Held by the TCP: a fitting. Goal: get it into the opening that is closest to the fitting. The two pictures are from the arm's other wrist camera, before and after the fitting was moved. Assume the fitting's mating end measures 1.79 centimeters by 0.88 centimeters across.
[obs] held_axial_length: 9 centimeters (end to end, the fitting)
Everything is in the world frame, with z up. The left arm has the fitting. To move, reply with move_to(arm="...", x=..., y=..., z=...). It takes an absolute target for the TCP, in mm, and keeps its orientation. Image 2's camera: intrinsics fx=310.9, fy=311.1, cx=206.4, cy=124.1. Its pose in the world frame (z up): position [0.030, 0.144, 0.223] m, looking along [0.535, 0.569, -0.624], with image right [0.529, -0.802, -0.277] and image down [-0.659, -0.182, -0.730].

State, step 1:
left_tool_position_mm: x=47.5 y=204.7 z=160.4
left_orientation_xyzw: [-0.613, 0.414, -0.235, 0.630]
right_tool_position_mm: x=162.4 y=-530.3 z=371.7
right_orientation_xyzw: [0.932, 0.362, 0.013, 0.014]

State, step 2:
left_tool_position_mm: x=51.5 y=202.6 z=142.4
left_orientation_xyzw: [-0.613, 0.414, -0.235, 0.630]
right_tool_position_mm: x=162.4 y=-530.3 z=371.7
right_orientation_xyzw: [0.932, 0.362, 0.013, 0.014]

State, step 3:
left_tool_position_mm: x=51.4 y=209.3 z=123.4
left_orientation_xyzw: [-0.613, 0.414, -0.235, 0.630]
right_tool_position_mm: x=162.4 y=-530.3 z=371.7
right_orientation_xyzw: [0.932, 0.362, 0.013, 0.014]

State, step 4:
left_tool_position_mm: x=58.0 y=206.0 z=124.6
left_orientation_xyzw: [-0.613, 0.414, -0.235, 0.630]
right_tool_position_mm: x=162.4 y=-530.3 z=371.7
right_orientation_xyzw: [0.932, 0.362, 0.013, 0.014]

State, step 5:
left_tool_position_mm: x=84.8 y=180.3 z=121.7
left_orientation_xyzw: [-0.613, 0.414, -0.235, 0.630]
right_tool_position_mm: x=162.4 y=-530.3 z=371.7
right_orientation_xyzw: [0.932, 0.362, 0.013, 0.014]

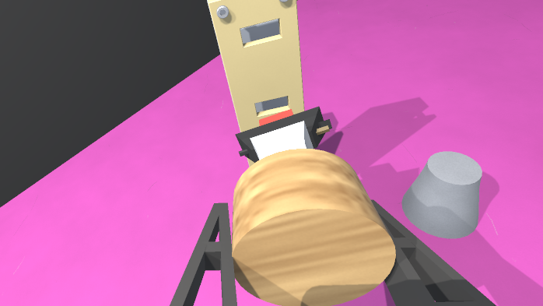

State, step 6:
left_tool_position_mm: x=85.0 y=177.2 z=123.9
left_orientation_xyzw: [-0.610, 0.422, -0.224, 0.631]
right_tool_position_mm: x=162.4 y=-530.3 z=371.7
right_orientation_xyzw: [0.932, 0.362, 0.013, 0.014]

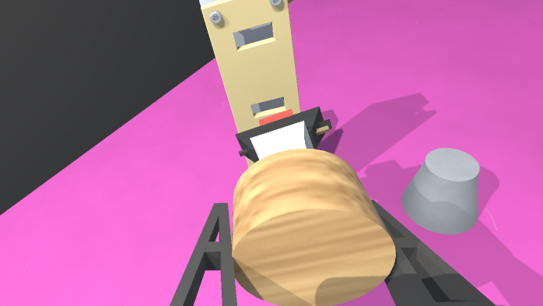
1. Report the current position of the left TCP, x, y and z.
x=85.0 y=177.2 z=123.9
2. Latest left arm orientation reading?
[-0.610, 0.422, -0.224, 0.631]
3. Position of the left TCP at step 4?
x=58.0 y=206.0 z=124.6
